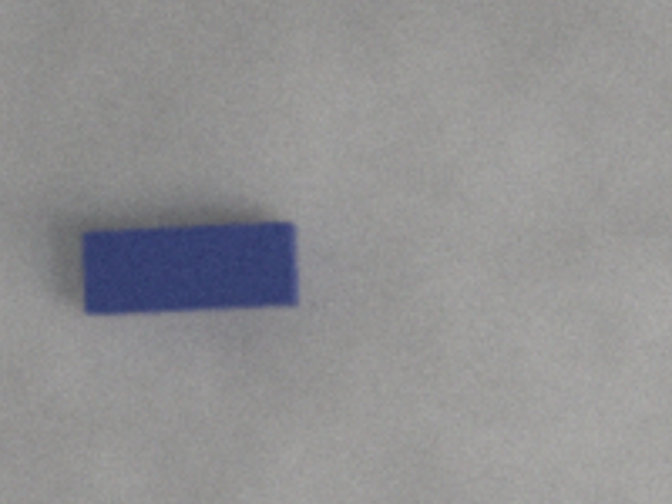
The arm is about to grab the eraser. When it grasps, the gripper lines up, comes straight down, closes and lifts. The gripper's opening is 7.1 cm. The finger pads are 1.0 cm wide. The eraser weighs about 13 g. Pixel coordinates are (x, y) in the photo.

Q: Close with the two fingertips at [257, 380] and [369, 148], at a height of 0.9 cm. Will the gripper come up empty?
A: Yes.
